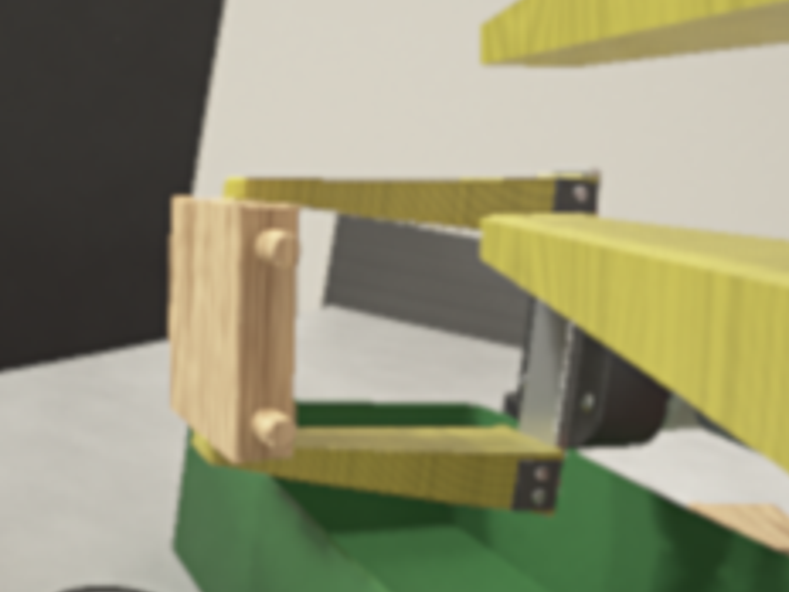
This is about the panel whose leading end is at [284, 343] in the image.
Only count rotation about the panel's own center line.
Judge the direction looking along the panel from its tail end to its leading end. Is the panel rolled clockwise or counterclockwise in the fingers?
clockwise
